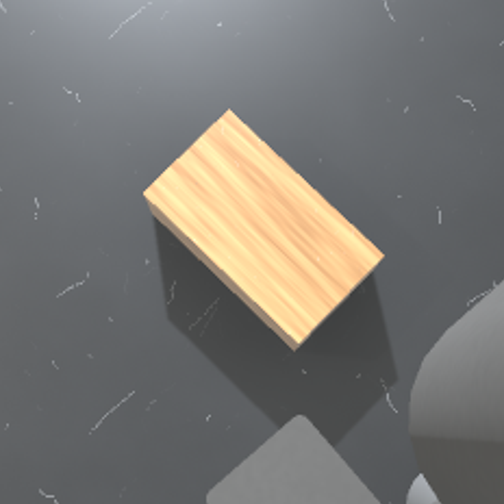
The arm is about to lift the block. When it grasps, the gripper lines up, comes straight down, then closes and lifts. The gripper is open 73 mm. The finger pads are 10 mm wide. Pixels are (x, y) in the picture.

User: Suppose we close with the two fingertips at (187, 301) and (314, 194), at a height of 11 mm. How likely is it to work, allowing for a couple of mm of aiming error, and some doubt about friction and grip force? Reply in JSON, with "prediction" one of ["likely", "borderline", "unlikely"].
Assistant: {"prediction": "likely"}
